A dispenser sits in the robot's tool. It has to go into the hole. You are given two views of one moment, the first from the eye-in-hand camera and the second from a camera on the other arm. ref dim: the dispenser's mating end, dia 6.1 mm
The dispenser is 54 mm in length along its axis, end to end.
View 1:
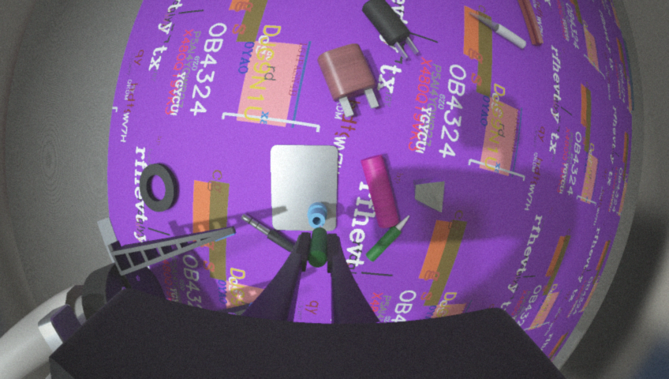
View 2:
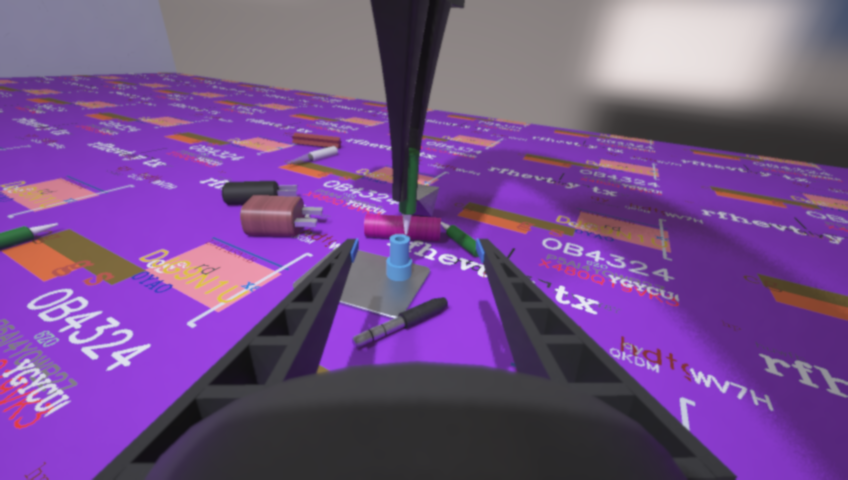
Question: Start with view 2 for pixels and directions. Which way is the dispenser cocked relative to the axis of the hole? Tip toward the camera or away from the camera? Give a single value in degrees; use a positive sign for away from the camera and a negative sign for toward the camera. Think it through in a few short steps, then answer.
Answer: If it were straight, the dispenser would be seen about 62° from end-on
It's seen about 60° from end-on
Its tail end leans 62 - 60 = 2° toward the camera, so its tip points away from the camera
Answer: 2
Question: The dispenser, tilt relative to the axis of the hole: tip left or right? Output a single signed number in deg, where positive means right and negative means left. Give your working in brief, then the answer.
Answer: Tip at [406, 233]
50 mm back along its center line: [409, 157]
If it were straight, that would be at [408, 156]
The difference has a component of 1.1 px right
At about 1.76 px/mm, that's 1.1 / 1.76 = 0.6 mm
Its tail end leans asin(0.6 / 50) = 1° that way, so its tip points left
Answer: -1
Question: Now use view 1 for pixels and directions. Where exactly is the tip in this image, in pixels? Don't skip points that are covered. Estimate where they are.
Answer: [320, 226]
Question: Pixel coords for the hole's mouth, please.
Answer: [316, 220]
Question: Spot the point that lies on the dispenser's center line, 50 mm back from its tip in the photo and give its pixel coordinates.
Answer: [317, 256]
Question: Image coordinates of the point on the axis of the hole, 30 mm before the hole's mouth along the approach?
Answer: [315, 235]
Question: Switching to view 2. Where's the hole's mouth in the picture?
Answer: [399, 238]
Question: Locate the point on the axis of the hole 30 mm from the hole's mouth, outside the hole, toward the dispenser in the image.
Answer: [400, 195]
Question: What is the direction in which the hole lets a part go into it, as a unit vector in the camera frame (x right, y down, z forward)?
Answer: [-0.05, 0.87, 0.48]
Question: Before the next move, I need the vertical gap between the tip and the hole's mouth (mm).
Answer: 3.0 mm
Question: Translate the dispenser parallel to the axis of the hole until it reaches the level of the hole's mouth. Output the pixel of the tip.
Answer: [405, 238]
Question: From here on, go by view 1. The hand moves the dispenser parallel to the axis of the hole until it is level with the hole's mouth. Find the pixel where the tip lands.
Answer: [320, 224]
